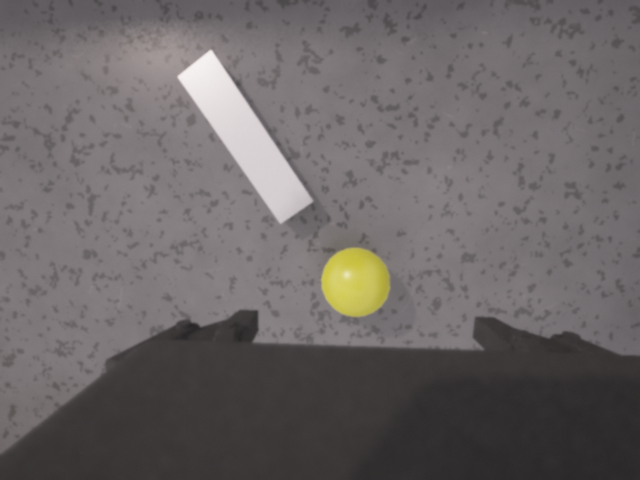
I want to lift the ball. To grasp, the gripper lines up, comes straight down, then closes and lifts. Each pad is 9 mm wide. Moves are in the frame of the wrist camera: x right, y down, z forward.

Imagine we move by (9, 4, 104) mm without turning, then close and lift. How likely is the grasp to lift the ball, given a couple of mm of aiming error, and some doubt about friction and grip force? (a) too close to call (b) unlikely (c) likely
a

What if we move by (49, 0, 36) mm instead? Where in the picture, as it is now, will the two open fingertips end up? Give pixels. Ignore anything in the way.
(364, 301) and (529, 306)

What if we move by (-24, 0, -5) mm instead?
(192, 324) and (416, 331)
